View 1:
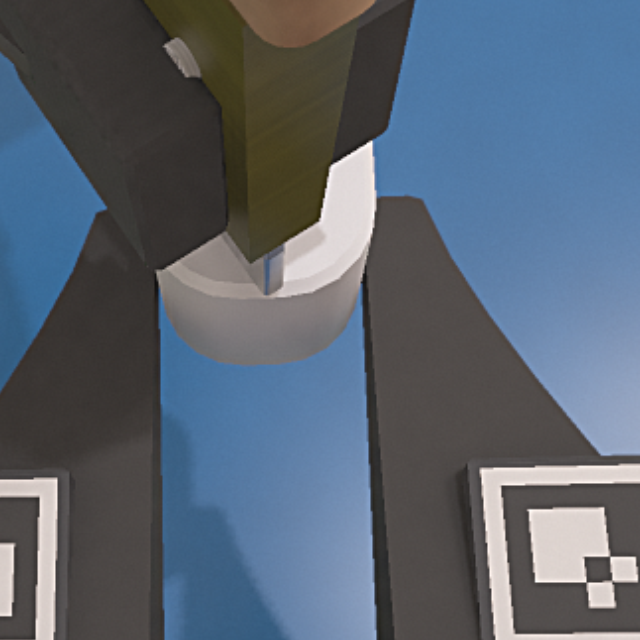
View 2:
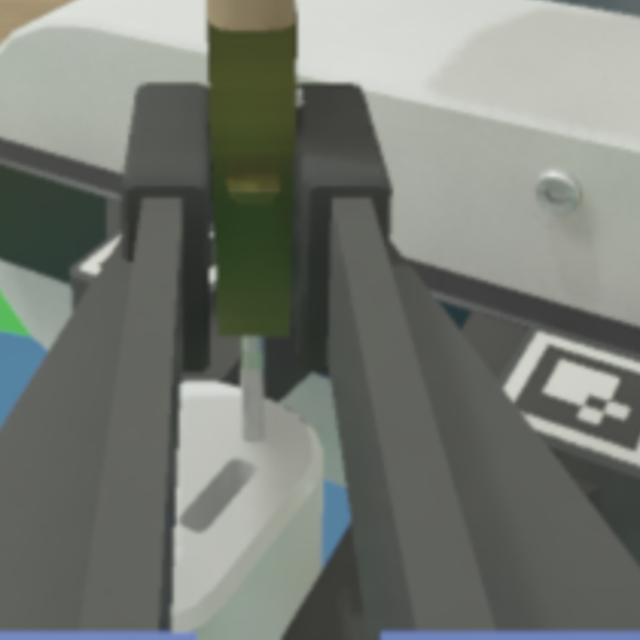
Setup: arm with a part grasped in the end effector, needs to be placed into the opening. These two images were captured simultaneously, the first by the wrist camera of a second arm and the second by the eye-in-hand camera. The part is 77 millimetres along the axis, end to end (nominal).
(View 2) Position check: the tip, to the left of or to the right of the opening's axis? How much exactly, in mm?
Right, 3 mm
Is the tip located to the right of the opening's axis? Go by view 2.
Yes
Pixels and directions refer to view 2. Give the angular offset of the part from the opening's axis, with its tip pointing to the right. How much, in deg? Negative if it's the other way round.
1
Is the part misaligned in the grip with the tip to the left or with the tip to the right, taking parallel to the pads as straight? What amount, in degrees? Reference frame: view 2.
Right, 1°
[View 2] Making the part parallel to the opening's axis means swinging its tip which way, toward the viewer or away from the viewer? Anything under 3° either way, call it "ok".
ok
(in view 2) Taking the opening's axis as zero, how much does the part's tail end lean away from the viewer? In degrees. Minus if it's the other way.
-1
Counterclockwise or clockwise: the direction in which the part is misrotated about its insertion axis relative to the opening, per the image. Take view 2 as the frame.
counterclockwise
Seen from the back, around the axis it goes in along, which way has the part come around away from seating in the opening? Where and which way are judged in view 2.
Counterclockwise
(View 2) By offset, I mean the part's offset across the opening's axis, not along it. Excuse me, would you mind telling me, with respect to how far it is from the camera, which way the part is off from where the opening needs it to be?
Too far from the camera
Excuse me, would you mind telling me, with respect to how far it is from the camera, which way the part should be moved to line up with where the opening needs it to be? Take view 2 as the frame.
Nearer the camera
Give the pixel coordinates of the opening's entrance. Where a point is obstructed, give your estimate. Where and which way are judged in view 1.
(211, 143)
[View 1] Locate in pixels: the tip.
(247, 254)
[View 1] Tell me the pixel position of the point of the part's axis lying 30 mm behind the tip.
(238, 33)
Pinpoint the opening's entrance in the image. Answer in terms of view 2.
(218, 494)
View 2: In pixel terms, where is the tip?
(252, 410)
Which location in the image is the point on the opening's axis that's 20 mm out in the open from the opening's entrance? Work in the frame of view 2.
(218, 279)
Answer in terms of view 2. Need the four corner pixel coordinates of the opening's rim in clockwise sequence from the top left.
(233, 455), (260, 467), (202, 535), (173, 522)
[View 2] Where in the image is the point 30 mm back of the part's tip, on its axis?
(250, 109)
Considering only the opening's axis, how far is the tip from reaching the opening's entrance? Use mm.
0 mm
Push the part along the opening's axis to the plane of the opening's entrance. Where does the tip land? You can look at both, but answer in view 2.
(252, 413)
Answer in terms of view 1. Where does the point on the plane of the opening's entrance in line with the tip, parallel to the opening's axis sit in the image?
(247, 255)
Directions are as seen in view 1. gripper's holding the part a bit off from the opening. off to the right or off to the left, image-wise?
to the right
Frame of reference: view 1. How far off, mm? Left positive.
-2 mm
